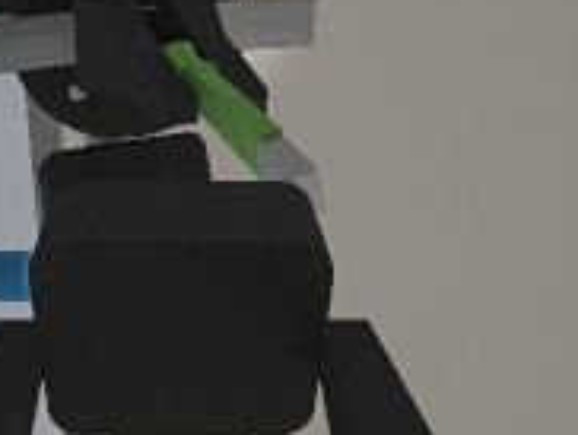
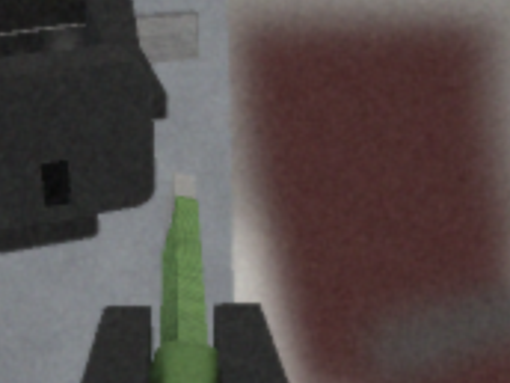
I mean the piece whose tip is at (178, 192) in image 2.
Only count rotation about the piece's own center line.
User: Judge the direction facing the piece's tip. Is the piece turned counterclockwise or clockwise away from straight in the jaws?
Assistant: Counterclockwise
